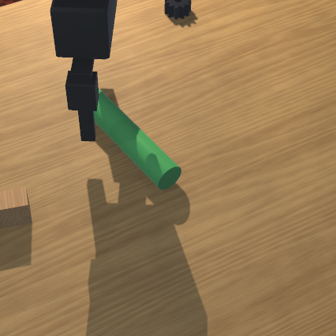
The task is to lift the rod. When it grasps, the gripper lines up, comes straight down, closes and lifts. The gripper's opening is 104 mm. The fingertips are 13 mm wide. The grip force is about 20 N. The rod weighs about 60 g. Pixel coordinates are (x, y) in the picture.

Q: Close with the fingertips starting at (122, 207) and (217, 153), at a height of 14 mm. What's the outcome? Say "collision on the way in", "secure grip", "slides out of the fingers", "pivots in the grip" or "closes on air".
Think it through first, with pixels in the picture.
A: Way in: clear.
The fingers overlap it by 11 mm from their tips.
Width at the pads: 24 mm
Once gripped, the pads press on it about 5° from head-on.
Weight: about 60 g
Center of mass: (126, 134), 64 mm horizontally from the middle of where it's gripped
The pads can hold that.
Answer: secure grip
